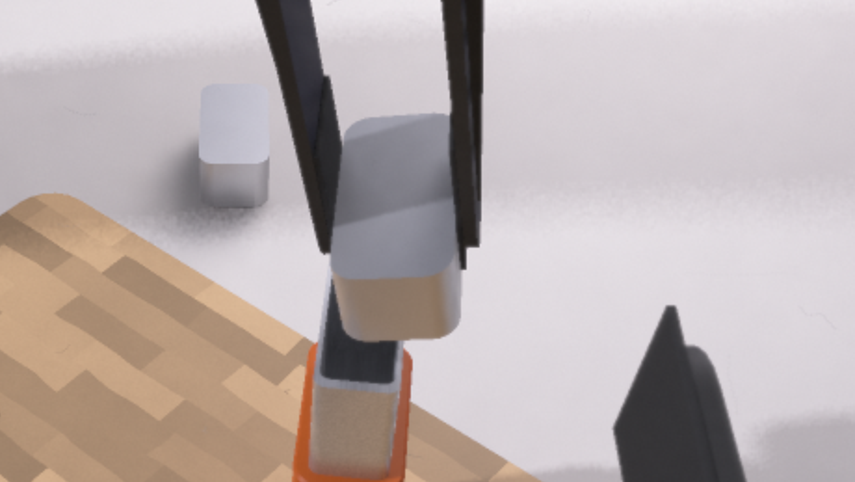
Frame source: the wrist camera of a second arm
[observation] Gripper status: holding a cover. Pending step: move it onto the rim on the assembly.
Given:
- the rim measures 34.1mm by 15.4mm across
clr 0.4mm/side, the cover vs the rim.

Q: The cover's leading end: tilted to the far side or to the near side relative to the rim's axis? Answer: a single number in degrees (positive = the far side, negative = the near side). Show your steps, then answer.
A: Leading end at (405, 257)
10 mm back along its center line: (399, 218)
If it were straight, that would be at (410, 214)
The difference has a component of 3.6 px to the near side
At about 3.74 px/mm, that's 3.6 / 3.74 = 1.0 mm
Its back end leans asin(1.0 / 10) = 6° that way, so its leading end points to the far side
Final answer: 6

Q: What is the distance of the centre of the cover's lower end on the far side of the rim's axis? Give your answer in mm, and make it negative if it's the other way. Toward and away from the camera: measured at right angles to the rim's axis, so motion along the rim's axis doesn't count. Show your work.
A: Leading end at (405, 257), rim at (363, 322)
Gap along the axis ≈ 11.3 mm
Pushed straight on, it lands at (400, 302)
Its miss has a component of 23.0 px to the far side
Scale that way ≈ 3.78 px/mm
Offset = 23.0 / 3.78 = 6.1 mm
Final answer: 6.1

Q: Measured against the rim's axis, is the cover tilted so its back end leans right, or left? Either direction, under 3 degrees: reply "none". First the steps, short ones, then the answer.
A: Leading end at (405, 257)
10 mm back along its center line: (399, 218)
If it were straight, that would be at (410, 214)
The difference has a component of 10.4 px left
At about 5.77 px/mm, that's 10.4 / 5.77 = 1.8 mm
Its back end leans asin(1.8 / 10) = 10° that way, so its leading end points right
Final answer: Left

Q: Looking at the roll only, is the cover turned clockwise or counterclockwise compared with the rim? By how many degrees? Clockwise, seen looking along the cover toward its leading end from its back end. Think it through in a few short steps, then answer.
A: Across its leading end, its midline runs from (349, 259) to (463, 254)
Matched to the rim, that would run from (349, 259) to (463, 254)
So it's rolled about 0°
Final answer: 0 degrees

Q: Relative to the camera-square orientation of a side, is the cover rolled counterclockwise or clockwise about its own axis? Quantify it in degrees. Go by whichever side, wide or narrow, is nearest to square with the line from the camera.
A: Clockwise, 9 degrees

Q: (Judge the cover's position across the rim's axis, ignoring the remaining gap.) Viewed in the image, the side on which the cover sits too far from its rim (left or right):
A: Right
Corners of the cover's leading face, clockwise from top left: (356, 184), (465, 177), (460, 339), (340, 343)
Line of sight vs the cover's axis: 43 degrees
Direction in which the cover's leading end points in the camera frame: [0.20, 0.60, 0.78]
